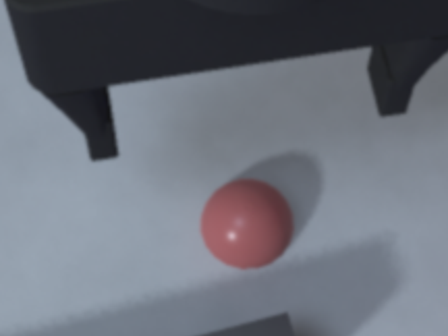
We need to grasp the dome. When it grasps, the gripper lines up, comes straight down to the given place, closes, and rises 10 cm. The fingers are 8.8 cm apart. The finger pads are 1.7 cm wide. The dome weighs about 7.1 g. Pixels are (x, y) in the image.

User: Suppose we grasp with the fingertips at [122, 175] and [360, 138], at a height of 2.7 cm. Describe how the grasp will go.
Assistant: The fingers miss it, and close on air.
